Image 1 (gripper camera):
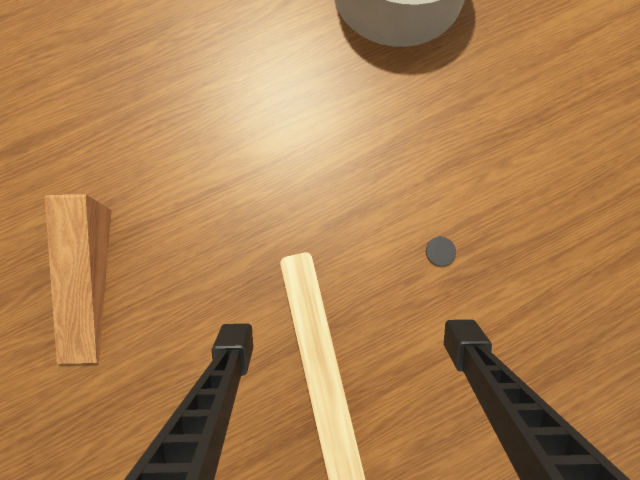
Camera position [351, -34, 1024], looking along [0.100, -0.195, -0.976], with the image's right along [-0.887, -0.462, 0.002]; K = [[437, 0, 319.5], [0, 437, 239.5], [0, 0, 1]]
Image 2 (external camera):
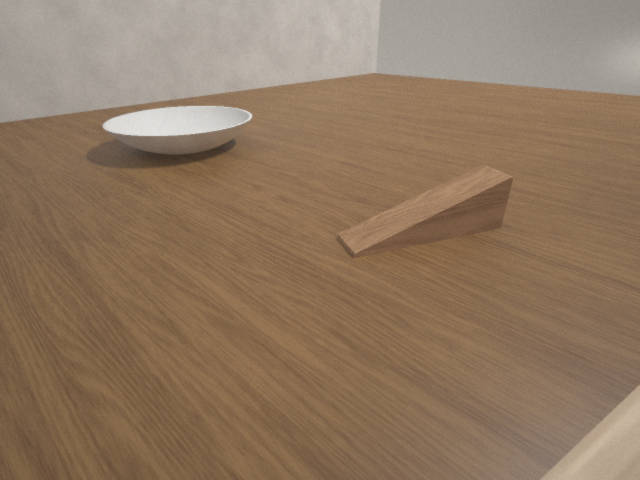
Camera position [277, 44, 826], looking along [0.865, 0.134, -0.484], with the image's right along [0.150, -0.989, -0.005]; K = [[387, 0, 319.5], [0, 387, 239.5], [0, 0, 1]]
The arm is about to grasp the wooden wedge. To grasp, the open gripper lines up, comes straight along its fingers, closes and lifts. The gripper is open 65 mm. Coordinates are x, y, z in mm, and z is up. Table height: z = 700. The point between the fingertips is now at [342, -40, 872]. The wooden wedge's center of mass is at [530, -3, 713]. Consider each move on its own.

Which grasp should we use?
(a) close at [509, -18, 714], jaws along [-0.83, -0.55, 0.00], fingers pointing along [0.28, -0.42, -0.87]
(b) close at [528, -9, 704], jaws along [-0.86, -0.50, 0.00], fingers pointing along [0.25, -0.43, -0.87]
(b)

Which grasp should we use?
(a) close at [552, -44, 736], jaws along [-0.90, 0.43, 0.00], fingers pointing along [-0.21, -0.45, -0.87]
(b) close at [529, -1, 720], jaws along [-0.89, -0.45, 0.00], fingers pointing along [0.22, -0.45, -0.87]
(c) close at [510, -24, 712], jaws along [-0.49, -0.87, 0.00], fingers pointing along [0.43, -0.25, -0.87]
(b)

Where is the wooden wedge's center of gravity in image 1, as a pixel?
[79, 259]

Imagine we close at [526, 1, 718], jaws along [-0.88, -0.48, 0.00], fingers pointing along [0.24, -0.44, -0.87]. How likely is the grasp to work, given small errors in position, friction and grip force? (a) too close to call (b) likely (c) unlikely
b

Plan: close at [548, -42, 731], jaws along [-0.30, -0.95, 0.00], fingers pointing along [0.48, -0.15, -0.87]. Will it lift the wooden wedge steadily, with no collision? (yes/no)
no

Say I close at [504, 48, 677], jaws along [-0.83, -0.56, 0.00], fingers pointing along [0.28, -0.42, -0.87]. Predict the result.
A finger hits the table on the way in.
